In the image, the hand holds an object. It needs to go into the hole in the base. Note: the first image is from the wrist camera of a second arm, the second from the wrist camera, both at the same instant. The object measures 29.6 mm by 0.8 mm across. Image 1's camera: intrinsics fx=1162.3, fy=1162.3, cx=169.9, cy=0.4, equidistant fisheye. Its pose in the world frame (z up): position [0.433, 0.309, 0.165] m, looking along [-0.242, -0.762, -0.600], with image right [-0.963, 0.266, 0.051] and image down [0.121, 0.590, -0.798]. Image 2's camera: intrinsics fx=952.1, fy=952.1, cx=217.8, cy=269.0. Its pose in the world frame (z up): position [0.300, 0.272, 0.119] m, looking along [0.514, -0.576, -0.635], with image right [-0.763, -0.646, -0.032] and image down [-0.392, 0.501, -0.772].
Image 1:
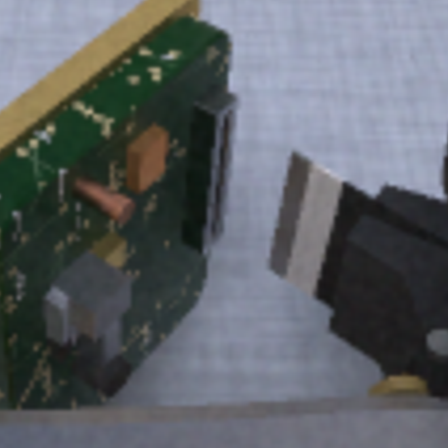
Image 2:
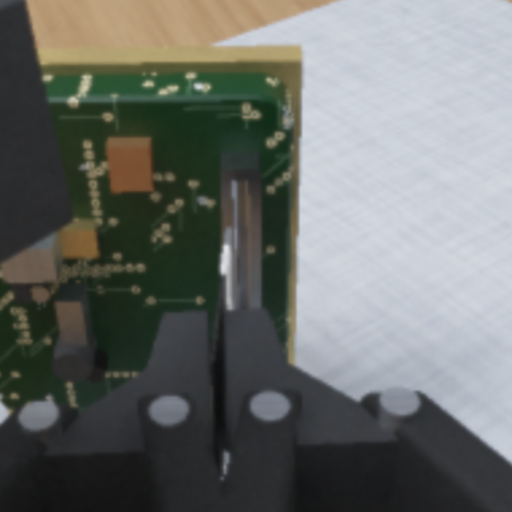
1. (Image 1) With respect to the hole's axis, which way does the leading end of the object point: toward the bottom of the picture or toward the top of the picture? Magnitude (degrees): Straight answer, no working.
Up, 4 degrees
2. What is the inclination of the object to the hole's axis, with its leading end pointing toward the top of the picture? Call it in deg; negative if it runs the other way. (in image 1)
4
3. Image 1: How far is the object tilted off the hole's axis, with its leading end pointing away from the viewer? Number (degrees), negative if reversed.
1
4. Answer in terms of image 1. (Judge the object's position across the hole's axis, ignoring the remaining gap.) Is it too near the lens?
Yes
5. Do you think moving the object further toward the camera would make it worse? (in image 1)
Yes
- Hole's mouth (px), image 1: (220, 179)
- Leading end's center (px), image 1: (280, 212)
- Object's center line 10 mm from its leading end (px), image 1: (328, 242)
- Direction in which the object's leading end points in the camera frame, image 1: [-0.77, -0.43, 0.47]
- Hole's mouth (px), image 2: (242, 258)
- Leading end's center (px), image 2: (231, 302)
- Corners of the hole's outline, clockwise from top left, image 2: (235, 182), (246, 182), (248, 325), (238, 325)
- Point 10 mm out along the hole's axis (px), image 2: (241, 297)
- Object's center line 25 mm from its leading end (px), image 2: (216, 427)
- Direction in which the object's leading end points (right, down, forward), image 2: [0.09, -0.66, 0.75]
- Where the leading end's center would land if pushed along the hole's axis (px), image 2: (232, 250)
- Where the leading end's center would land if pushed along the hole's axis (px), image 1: (216, 177)
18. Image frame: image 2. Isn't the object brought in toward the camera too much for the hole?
Yes
